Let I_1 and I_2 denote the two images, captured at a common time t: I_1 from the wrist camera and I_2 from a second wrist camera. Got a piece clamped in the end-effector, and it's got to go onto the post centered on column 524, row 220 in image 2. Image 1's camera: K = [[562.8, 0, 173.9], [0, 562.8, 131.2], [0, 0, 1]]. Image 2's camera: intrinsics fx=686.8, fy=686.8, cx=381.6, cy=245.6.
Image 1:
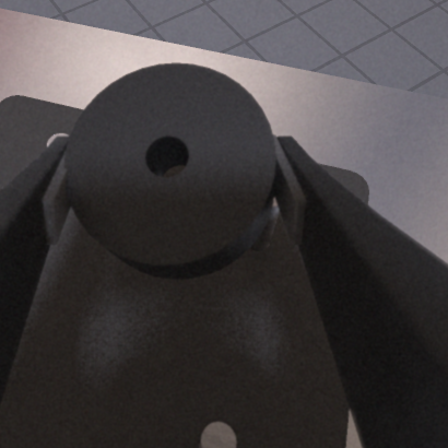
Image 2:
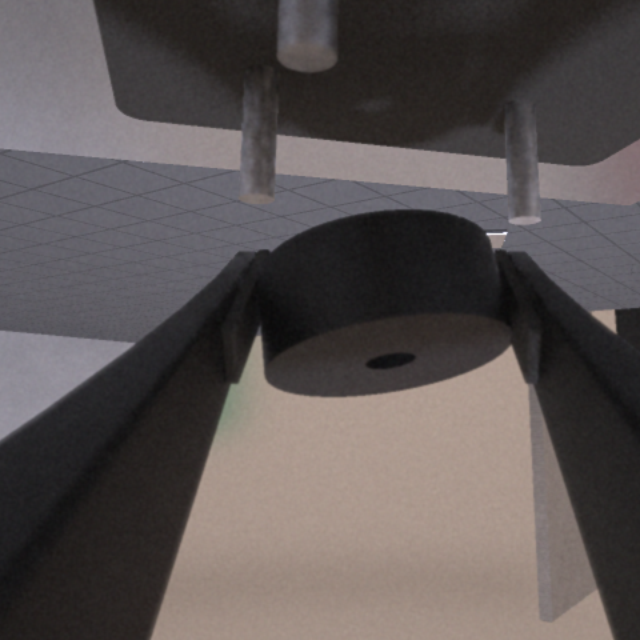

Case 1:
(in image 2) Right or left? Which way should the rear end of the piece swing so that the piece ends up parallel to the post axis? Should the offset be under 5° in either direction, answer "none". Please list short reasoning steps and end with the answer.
Leading end at (375, 267)
10 mm back along its center line: (383, 319)
If it were straight, that would be at (375, 322)
The difference has a component of 9.9 px right
At about 5.62 px/mm, that's 9.9 / 5.62 = 1.8 mm
Its rear end leans asin(1.8 / 10) = 10° that way, so its leading end points left
Final answer: Left
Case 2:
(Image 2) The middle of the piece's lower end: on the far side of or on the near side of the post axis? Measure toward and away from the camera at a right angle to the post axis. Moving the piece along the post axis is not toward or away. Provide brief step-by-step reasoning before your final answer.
Image 2: leading end at (375, 267), post at (524, 220)
Image 1: leading end at (179, 183), post at (59, 143)
Let g be the gap along the axis, d the offset away from image 2's camera, and s the offset to the right in image 2
s ≈ -29.7 mm
In image 2 it looks 7.1 mm out along the axis: 0.97 g + 0.26 d + 0.03 s = 7.1
In image 1 it looks -16.1 mm out along the axis: 0.6 g + 0.78 d + 0.18 s = -16.1
Solving: g = 15.0 mm, d = -25.4 mm
Final answer: Near side
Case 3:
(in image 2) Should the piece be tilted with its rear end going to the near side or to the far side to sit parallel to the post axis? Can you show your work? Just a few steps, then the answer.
If it were straight, the piece would be seen about 79° from end-on
It's seen about 66° from end-on
Its rear end leans 79 - 66 = 13° to the near side, so its leading end points to the far side
Final answer: Far side
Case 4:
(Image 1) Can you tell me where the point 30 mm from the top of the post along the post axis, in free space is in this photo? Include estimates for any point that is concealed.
(38, 67)
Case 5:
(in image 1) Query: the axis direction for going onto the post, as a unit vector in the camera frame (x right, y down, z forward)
[0.00, 0.59, 0.81]
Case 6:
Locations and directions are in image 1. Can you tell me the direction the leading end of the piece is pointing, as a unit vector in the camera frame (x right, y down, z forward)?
[0.15, 0.39, 0.91]
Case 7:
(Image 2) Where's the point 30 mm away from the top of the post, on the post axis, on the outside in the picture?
(531, 360)
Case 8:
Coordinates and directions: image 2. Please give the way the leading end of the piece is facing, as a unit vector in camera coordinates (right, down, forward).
[-0.15, -0.89, 0.44]
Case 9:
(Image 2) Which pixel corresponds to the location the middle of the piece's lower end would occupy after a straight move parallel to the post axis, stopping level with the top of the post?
(375, 190)
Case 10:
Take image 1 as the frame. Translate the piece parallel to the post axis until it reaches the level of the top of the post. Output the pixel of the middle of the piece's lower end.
(179, 214)
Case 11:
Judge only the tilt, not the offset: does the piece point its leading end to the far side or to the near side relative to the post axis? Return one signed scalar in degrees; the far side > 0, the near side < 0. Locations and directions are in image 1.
11
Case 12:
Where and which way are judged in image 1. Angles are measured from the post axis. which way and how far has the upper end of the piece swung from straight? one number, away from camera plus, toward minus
-11°
